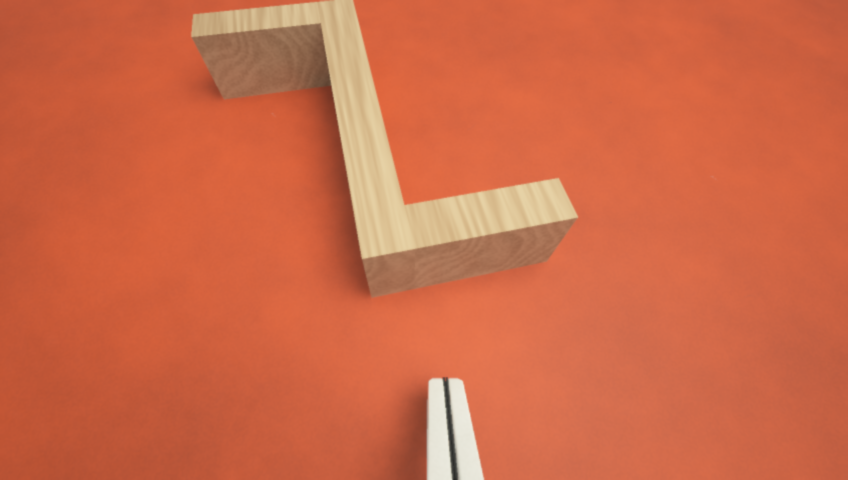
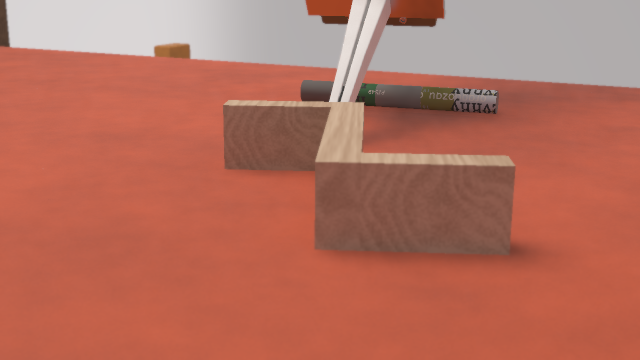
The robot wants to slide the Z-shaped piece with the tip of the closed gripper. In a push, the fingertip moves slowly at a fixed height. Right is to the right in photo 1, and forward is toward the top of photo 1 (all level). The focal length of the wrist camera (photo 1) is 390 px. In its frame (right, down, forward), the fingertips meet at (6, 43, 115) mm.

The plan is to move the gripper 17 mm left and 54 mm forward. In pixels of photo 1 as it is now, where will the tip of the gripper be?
(392, 228)

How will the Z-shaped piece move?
It slides along with almost no turn.
